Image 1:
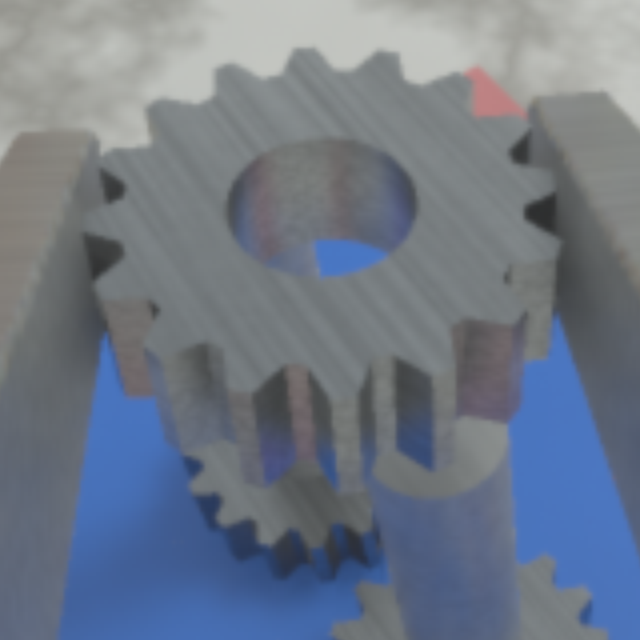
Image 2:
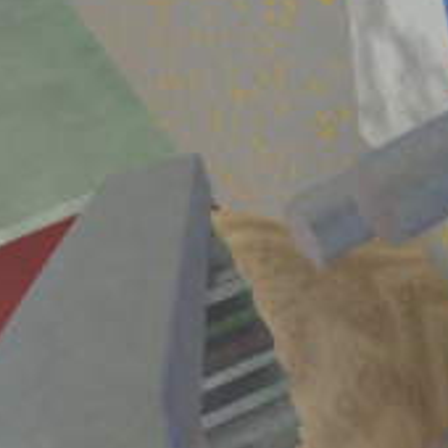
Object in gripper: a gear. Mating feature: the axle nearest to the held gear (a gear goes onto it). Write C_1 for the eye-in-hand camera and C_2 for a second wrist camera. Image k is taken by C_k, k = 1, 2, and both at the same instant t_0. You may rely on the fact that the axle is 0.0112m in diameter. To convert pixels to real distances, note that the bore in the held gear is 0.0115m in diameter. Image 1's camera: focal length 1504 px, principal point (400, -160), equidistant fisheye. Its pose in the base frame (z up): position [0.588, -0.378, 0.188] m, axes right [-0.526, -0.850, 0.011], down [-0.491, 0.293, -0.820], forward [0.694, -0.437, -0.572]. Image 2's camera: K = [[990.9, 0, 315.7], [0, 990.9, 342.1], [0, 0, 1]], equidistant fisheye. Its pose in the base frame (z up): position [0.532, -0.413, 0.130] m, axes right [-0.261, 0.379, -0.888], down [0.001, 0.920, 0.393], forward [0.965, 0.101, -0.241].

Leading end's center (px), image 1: (329, 305)
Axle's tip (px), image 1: (433, 433)
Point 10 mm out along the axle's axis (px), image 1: (422, 364)
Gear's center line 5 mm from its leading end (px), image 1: (325, 255)
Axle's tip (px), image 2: (373, 204)
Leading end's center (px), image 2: (246, 327)
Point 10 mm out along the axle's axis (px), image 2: (300, 245)
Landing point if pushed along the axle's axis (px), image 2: (389, 244)
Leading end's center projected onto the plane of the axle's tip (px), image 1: (362, 448)
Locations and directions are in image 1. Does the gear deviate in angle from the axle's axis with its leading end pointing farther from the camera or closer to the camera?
Closer
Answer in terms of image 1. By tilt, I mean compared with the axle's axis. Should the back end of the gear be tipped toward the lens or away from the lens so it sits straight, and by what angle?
Toward the lens, 5°
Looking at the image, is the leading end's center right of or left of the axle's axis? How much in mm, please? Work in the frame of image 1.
5.4 mm left
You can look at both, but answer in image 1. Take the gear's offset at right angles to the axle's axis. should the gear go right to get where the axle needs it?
yes
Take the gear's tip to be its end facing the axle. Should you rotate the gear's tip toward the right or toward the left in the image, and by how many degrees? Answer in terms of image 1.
Toward the right, 5°
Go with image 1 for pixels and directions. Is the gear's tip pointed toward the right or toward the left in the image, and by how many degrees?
Toward the left, 5°
